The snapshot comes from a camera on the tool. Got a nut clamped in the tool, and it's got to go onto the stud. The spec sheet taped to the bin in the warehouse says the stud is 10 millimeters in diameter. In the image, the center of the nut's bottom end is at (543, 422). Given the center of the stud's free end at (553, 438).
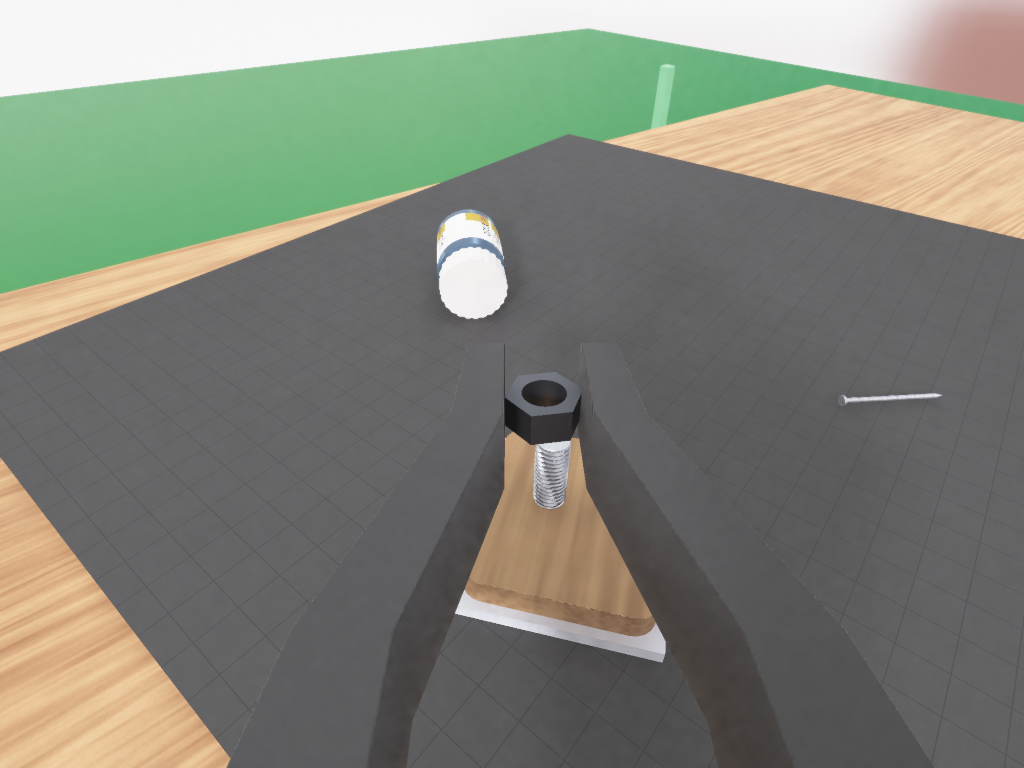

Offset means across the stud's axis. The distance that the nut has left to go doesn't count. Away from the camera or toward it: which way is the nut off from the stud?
toward
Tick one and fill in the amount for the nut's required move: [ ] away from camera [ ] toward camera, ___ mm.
Away from camera, 14.3 mm
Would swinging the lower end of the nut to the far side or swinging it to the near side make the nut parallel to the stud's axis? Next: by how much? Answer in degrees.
Far side, 4°
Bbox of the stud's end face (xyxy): [536, 426, 571, 450]
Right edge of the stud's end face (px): (571, 439)
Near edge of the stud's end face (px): (552, 450)
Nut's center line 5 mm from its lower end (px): (543, 405)
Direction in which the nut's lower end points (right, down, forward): [0.00, 0.82, 0.57]
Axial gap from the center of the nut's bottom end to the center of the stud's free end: 18.8 mm
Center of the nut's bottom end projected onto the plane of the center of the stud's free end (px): (540, 476)
